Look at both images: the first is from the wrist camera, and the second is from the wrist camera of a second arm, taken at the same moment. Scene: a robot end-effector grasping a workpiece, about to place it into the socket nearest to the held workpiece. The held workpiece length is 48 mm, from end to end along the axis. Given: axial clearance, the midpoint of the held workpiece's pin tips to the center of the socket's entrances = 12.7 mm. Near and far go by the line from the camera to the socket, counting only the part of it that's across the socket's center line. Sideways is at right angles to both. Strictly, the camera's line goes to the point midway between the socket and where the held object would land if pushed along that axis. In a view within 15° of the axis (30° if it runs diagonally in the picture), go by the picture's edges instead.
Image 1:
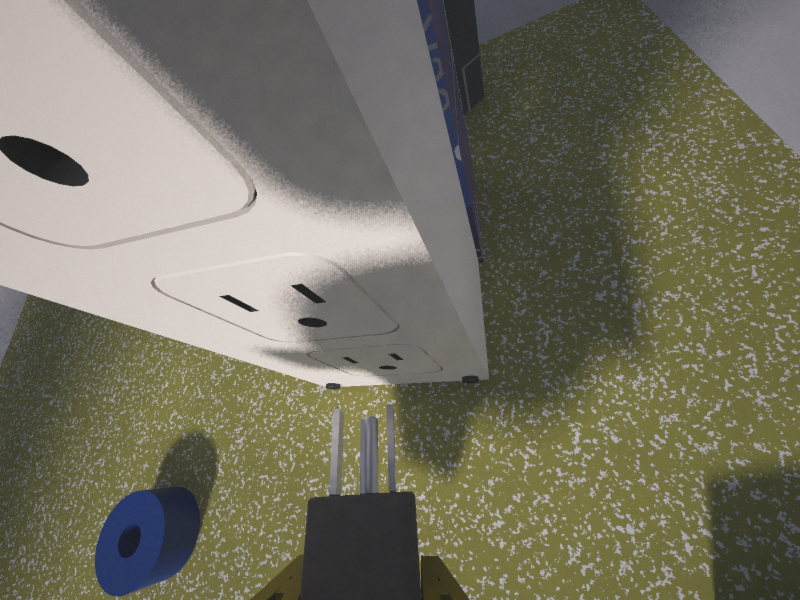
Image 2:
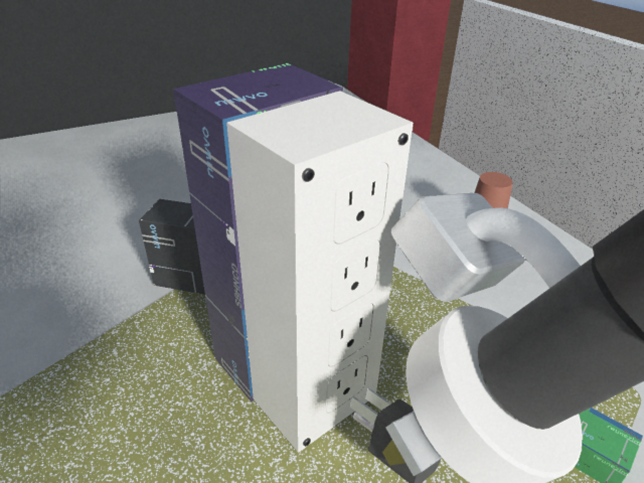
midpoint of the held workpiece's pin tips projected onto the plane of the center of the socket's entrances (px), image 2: [341, 389]
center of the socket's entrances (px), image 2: [347, 384]
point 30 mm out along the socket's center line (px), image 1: [375, 490]
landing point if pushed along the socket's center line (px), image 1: [369, 365]
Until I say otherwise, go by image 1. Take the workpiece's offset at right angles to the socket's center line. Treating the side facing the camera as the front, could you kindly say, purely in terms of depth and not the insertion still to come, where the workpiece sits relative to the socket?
Behind it
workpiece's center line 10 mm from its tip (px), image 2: [371, 415]
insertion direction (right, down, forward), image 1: [0.01, -0.92, 0.40]
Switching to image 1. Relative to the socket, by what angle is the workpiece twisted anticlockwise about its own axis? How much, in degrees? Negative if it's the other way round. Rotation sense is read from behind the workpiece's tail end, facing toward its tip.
-17
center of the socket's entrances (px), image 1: [380, 363]
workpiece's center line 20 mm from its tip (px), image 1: [366, 502]
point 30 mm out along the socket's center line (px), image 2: [385, 421]
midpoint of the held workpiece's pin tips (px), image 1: [366, 413]
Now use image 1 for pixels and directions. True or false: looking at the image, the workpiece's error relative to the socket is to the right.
False
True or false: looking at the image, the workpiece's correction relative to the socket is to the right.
True
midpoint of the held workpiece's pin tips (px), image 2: [357, 405]
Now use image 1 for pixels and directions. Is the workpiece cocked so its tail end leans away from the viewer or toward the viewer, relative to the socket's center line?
toward
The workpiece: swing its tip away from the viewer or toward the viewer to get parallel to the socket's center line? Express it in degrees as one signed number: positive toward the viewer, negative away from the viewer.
+8
